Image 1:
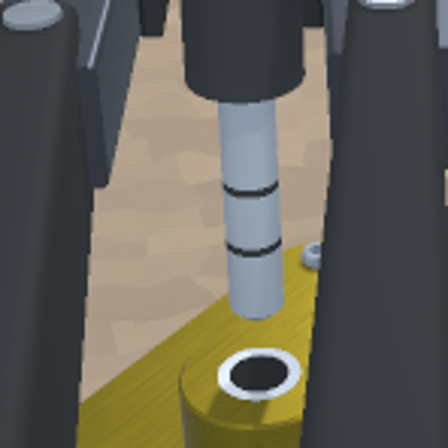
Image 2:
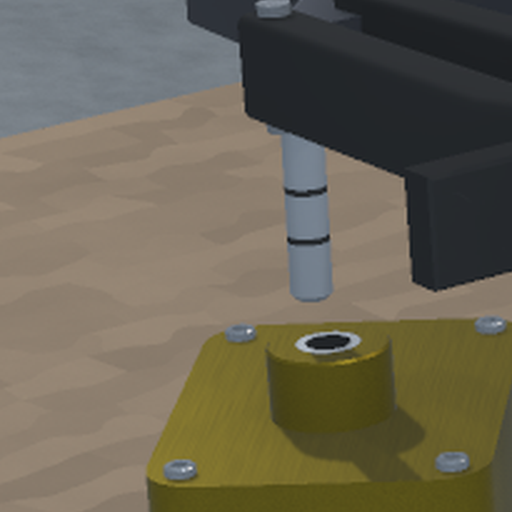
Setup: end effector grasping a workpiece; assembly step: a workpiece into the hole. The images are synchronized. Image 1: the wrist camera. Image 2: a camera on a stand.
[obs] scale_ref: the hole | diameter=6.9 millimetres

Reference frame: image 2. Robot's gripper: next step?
Shift the workpiece 2 mm right and 3 mm closer to the camera. Then slide it straight in.
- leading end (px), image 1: (257, 309)
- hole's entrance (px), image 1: (259, 373)
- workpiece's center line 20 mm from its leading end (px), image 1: (249, 156)
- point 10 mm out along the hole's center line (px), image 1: (253, 299)
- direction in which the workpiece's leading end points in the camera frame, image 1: [0.04, 0.94, 0.33]
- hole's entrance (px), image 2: (328, 342)
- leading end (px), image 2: (312, 298)
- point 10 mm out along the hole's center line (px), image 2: (323, 278)
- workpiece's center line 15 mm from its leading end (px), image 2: (306, 200)
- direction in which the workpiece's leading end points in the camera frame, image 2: [0.05, 0.96, 0.28]
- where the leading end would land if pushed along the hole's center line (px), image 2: (315, 336)
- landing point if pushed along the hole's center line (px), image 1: (260, 352)
